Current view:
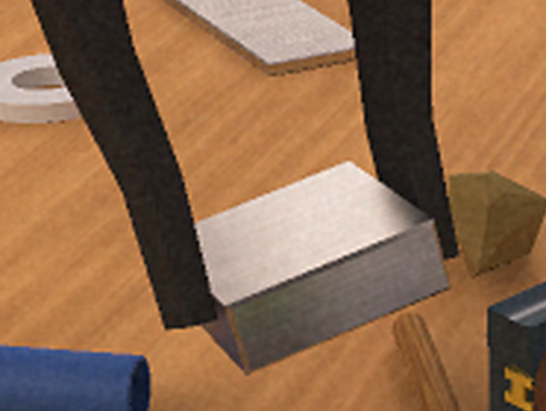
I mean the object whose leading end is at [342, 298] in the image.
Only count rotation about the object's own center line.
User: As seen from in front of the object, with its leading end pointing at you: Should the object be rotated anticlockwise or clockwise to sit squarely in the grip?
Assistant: Clockwise
